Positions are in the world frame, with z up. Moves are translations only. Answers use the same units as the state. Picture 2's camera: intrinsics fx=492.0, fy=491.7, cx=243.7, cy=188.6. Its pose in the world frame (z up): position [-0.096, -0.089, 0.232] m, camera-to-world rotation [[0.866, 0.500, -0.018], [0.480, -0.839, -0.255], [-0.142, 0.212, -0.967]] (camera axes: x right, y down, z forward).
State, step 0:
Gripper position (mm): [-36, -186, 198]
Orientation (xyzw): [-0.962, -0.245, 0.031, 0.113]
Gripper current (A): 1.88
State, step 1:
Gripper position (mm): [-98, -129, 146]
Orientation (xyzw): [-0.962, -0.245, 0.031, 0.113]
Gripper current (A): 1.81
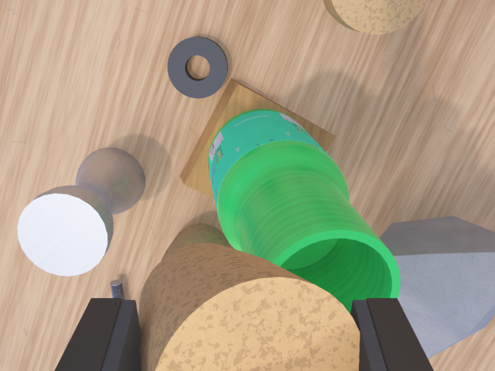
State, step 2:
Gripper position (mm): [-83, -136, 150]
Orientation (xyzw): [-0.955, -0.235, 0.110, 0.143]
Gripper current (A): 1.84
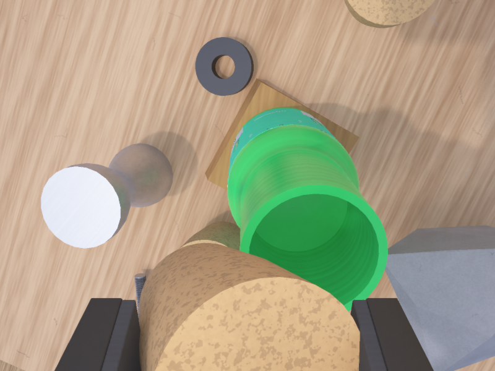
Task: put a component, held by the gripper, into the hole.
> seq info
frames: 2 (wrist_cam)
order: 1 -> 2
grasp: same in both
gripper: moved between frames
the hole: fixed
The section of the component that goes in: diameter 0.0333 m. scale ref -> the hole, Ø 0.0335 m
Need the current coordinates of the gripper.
[-83, -136, 150]
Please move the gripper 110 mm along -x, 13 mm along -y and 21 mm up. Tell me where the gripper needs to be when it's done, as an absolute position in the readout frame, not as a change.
[-193, -149, 171]
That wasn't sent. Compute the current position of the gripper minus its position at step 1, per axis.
[15, -7, 4]
